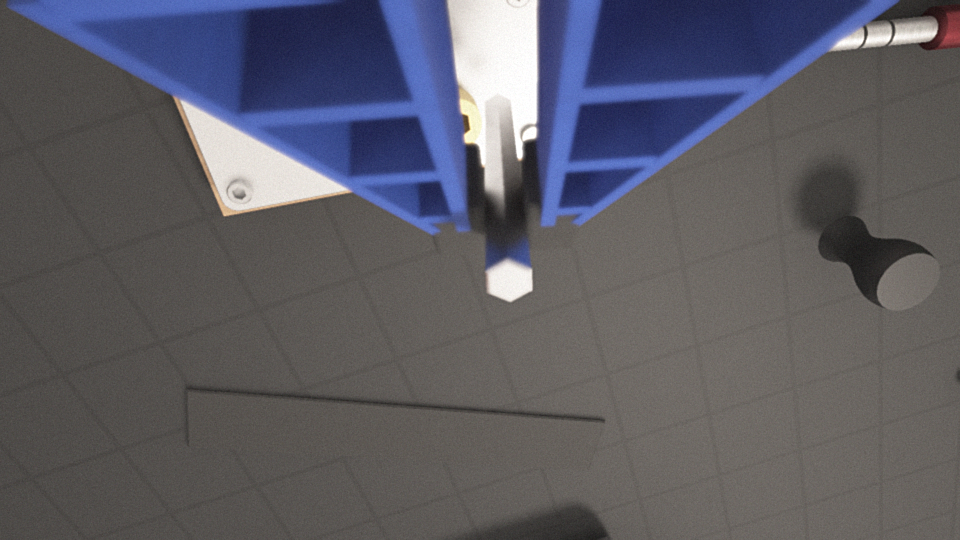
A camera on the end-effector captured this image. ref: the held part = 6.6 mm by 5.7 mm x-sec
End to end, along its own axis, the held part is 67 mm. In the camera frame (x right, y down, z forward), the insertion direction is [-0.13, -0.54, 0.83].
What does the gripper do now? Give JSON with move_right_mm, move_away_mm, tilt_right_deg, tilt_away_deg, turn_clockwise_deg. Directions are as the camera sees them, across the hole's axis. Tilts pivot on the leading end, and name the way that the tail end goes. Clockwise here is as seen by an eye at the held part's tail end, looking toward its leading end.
{"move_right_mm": -10.0, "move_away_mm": 3.4, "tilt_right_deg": 7, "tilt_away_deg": 3, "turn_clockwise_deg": -4}

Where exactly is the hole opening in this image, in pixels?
(456, 125)

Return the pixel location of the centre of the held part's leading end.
(498, 107)

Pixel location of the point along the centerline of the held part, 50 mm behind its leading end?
(505, 217)

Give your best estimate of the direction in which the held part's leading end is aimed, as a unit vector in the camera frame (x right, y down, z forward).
[0.00, -0.54, 0.84]

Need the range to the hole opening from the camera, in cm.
14.9 cm

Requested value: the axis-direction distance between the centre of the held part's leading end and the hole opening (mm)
8.2 mm

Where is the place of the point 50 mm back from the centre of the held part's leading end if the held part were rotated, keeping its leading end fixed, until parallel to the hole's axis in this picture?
(549, 218)

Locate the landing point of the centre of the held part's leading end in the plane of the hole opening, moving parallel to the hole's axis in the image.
(492, 95)
